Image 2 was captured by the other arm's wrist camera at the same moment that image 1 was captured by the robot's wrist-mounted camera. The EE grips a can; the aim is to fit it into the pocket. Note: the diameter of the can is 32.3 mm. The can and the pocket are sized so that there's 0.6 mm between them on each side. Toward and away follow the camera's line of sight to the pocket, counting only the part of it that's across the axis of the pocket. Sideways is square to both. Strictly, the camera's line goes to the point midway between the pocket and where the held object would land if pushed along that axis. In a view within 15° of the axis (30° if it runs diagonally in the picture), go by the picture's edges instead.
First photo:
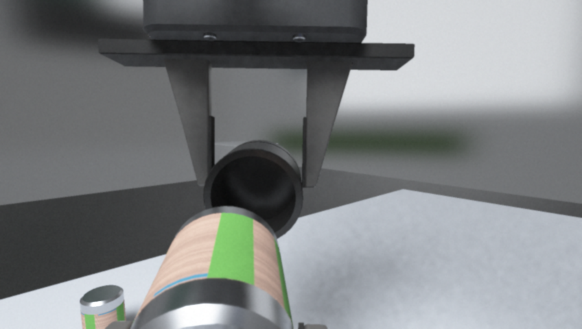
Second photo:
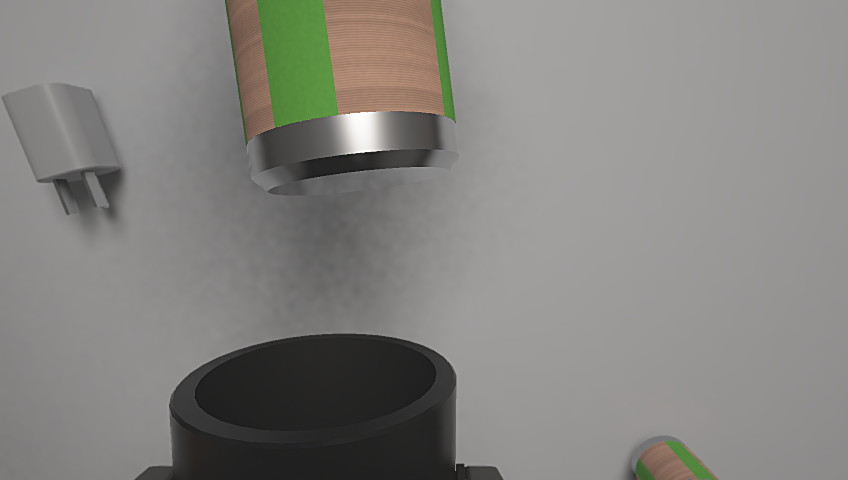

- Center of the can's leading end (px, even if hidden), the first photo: (227, 252)
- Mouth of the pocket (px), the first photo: (253, 198)
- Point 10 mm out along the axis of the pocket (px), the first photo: (249, 206)
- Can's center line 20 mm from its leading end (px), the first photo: (221, 294)
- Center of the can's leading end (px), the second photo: (360, 182)
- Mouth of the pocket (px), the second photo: (322, 372)
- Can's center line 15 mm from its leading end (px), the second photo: (347, 87)
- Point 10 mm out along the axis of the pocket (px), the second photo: (320, 305)
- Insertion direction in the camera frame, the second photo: [0.00, 0.99, 0.11]
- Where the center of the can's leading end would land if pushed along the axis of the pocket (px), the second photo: (363, 351)
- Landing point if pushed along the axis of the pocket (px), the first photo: (241, 219)
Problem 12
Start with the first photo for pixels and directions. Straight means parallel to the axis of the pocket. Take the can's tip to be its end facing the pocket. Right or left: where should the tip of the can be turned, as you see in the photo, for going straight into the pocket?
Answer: right
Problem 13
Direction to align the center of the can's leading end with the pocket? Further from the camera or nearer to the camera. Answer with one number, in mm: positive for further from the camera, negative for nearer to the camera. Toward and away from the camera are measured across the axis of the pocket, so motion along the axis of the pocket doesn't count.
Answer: -10.1
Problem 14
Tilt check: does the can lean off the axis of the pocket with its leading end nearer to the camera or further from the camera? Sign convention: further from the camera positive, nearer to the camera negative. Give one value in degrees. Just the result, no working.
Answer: -0.3
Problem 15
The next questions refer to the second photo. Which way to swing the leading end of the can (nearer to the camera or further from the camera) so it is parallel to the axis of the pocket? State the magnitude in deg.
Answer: 4.6° further
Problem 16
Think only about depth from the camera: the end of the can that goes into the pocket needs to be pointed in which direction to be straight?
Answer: Away from the camera
